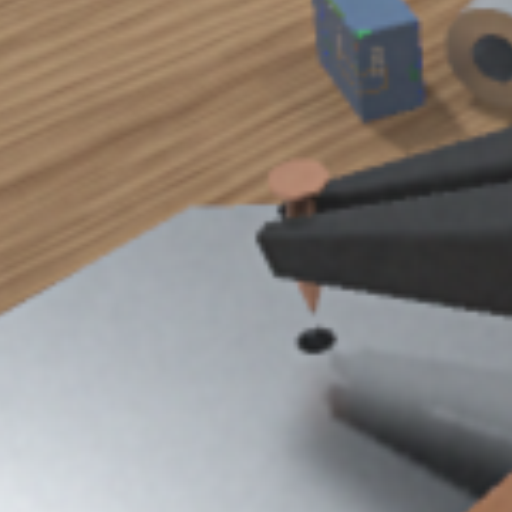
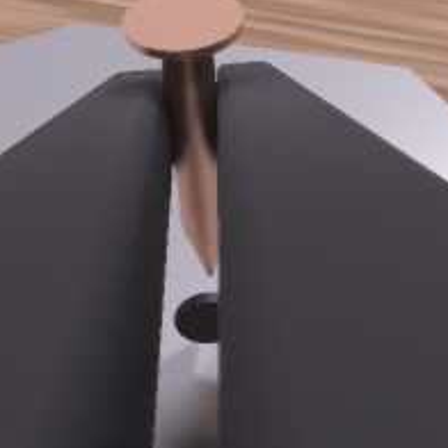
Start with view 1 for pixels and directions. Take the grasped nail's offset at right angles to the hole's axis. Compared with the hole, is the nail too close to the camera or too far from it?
Too far

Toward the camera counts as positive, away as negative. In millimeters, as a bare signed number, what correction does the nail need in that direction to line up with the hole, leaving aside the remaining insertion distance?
0.6

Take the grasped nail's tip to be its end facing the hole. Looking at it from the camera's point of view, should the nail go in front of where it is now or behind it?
front
